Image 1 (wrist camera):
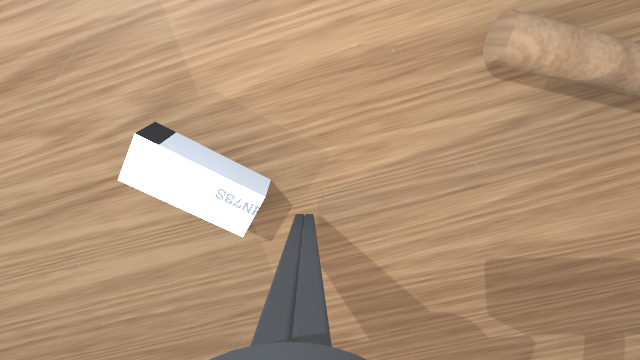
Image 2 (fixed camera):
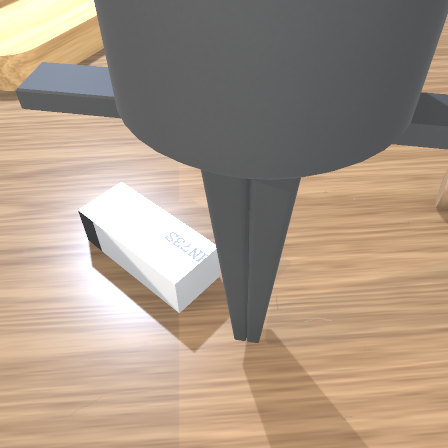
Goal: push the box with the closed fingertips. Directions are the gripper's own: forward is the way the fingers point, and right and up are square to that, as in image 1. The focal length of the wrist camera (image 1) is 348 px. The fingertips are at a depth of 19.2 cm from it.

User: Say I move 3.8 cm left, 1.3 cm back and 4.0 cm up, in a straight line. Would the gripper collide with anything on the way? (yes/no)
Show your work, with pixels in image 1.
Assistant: Path of the gripper's tip: (305, 227) to (219, 171)
Height above the table: 0.7 cm to 2.0 cm
After 2.1 cm, a finger hits the box at (262, 200).
Answer: yes

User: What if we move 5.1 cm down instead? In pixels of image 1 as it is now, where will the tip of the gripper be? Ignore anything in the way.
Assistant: (308, 300)
